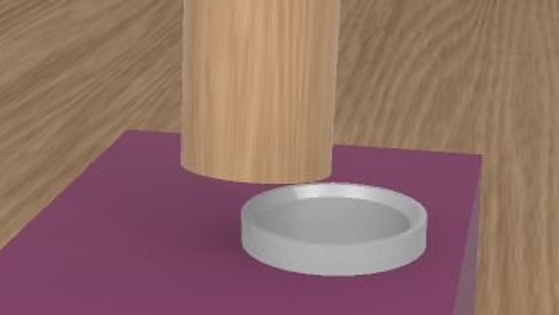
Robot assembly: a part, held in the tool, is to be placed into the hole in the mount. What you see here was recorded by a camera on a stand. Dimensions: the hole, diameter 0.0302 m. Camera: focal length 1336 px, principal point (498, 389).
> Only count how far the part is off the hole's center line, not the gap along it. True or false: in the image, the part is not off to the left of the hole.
False
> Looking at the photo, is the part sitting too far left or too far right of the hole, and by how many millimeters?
Too far left, 15.3 mm
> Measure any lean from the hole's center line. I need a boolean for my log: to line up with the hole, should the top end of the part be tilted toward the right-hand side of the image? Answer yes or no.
no
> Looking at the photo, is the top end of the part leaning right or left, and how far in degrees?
Right, 3°
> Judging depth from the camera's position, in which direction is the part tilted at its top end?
Away from the camera's position
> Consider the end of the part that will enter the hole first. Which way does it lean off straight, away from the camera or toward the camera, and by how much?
Toward the camera, 7°
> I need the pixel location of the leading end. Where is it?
(256, 167)
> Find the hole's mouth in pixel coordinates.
(334, 212)
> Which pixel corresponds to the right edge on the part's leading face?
(330, 172)
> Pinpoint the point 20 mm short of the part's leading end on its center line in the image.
(260, 64)
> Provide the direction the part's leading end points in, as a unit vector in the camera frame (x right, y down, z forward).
[-0.10, 0.94, 0.34]
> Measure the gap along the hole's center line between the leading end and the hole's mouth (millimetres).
8.5
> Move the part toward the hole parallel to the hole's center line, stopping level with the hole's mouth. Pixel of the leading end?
(257, 208)
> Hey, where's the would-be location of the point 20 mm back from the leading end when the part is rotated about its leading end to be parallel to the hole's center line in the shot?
(254, 66)
